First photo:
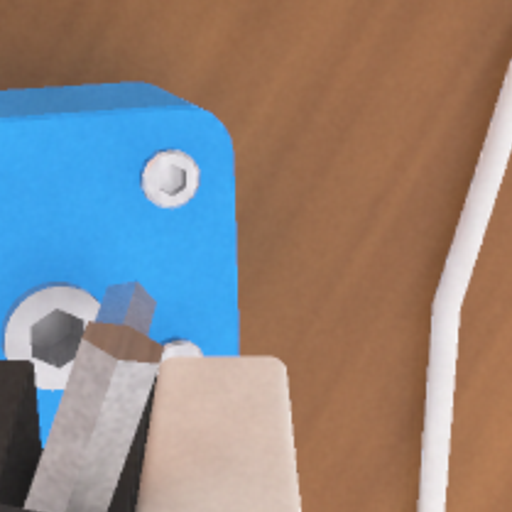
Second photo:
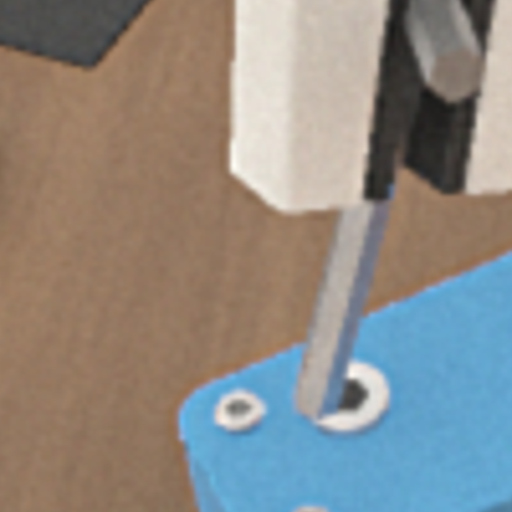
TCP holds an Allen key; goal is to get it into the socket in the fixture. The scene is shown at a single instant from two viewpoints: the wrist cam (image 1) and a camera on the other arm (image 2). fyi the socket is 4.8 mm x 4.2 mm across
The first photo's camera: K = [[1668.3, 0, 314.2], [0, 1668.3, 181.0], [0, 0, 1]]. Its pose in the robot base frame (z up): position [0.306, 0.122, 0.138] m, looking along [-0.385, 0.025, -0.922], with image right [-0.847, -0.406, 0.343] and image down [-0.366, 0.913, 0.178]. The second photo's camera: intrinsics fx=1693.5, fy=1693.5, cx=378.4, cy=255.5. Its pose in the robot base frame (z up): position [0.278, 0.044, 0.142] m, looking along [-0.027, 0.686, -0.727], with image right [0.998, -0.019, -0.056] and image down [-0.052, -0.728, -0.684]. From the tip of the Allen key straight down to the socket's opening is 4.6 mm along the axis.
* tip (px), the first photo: x=128, y=306
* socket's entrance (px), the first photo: x=58, y=338
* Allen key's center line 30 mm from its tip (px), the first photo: x=68, y=491
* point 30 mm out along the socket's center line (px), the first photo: x=159, y=472
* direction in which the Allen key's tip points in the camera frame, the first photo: [0.01, -0.28, 0.96]
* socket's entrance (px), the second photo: x=345, y=394
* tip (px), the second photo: x=314, y=406
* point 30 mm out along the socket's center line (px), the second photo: x=319, y=165
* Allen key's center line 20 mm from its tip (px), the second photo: x=360, y=223
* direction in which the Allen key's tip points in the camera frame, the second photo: [-0.22, 0.82, 0.53]
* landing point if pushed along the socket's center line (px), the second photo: x=318, y=437
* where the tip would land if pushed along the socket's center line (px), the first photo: x=113, y=291

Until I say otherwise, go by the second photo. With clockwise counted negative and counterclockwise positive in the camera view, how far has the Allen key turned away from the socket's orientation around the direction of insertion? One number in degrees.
-20°

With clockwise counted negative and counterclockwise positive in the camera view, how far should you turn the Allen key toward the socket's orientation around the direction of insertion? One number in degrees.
+20°

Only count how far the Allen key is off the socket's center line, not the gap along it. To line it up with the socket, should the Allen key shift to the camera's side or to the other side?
the other side

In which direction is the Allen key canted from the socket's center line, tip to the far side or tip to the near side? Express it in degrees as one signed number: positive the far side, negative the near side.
-12

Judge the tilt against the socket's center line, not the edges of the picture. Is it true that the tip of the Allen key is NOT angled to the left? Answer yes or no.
no

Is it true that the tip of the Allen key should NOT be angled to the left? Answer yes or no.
yes

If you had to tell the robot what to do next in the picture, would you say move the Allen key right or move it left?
I'd say move it right.

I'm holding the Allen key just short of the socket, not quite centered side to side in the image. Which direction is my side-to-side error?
Leftward.

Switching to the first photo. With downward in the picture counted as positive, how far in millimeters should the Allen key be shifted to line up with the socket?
+3.3 mm

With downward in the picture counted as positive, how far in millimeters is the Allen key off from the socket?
-3.3 mm
